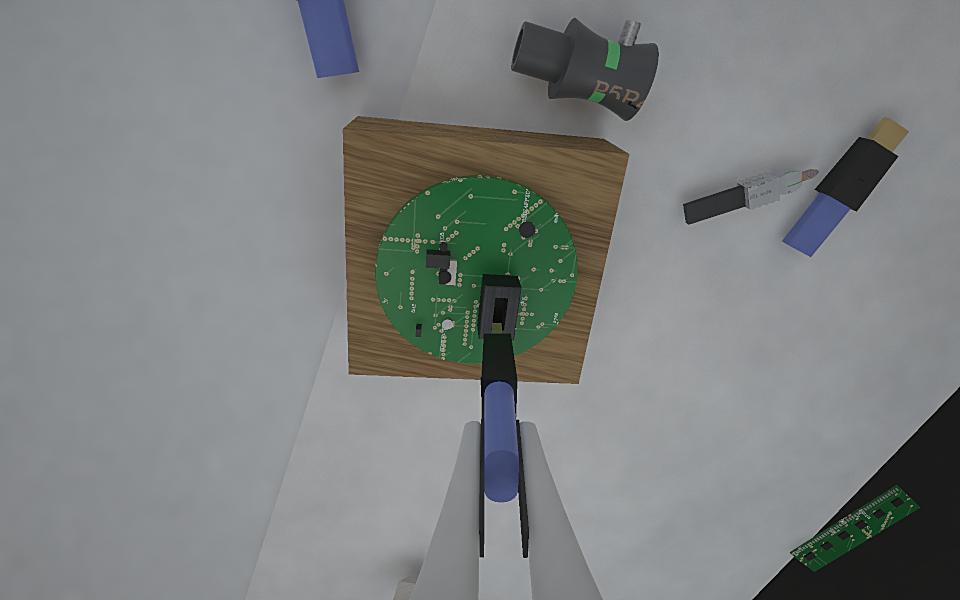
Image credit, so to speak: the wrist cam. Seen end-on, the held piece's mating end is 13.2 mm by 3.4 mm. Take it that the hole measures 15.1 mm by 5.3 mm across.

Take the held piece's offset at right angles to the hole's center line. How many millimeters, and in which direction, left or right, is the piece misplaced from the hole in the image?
2.9 mm, left
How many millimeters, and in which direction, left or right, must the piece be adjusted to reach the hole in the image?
2.9 mm, right
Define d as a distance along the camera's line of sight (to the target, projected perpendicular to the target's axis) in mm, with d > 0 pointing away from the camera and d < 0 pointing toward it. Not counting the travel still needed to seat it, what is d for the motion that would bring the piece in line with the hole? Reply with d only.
3.8
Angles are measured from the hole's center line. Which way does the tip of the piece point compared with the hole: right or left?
Right
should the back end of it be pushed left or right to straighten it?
right
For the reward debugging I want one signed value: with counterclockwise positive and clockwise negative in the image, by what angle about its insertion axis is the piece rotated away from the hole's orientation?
5.7°
